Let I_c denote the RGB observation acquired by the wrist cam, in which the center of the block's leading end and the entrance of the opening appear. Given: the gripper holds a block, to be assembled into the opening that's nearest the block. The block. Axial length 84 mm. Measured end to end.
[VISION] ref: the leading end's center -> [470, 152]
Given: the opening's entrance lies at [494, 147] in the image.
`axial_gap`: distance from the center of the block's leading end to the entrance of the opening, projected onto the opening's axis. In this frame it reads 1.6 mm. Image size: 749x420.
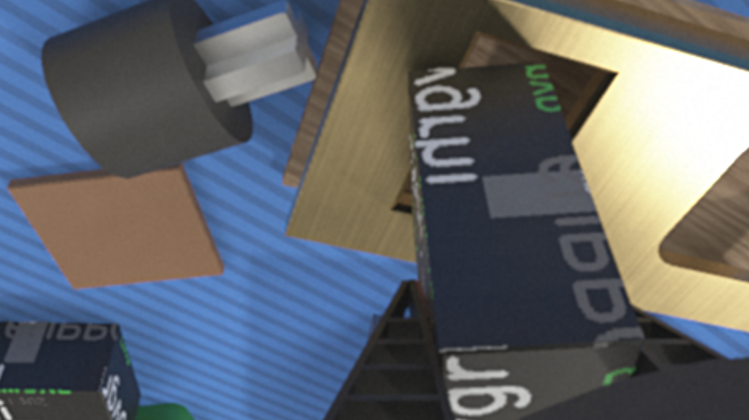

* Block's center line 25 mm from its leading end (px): [483, 217]
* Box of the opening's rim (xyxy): [398, 40, 609, 230]
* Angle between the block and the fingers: 27°
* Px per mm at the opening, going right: 3.7
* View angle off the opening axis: 41°
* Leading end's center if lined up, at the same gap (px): [495, 151]
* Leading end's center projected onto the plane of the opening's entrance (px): [469, 149]

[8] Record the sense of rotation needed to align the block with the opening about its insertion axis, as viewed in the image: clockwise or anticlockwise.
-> clockwise

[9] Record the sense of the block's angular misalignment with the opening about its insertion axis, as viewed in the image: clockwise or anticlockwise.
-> anticlockwise

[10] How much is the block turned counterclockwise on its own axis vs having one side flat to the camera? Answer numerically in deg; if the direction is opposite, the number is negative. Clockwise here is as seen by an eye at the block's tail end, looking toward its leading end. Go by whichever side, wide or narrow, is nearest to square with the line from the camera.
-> -10

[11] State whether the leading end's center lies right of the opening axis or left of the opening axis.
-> Left

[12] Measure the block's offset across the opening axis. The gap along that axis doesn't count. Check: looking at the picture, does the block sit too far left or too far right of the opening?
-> Too far left

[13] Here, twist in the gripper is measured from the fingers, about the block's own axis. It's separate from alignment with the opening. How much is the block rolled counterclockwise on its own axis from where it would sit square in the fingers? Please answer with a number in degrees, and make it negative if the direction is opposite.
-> 5
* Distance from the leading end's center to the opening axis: 6.8 mm
